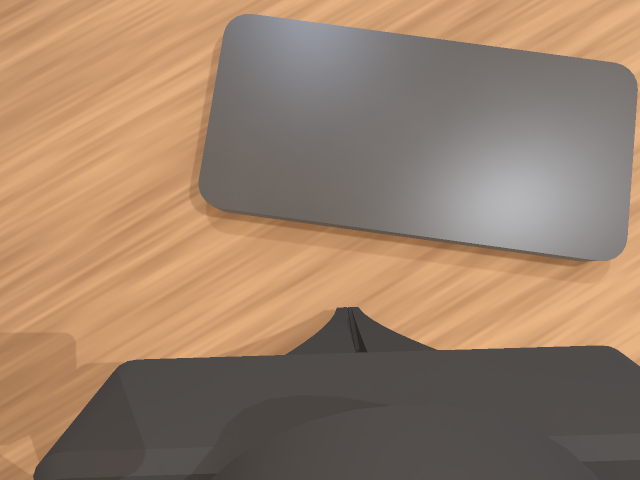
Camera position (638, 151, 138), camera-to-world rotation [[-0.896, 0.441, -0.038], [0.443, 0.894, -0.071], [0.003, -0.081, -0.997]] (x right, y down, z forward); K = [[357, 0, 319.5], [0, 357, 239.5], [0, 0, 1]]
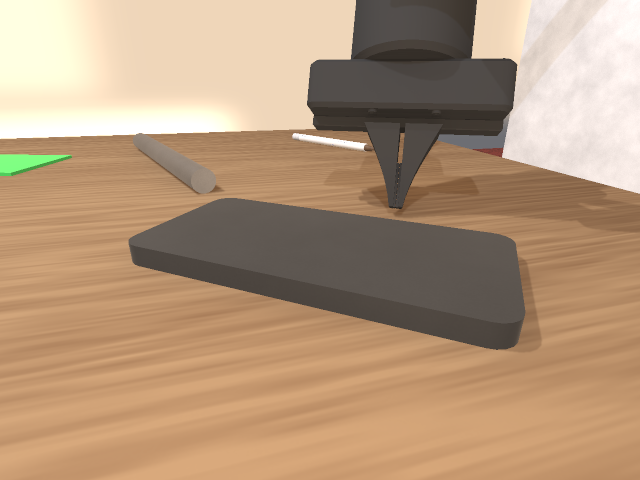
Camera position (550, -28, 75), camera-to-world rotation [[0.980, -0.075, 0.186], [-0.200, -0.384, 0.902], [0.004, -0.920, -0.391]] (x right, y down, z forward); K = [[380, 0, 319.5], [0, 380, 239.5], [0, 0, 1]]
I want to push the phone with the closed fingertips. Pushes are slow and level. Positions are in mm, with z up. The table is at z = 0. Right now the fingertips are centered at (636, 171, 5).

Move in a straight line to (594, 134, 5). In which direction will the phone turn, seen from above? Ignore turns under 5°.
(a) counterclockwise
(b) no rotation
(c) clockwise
b

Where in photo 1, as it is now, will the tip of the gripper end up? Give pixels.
(403, 176)

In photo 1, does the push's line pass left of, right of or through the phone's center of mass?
Through it
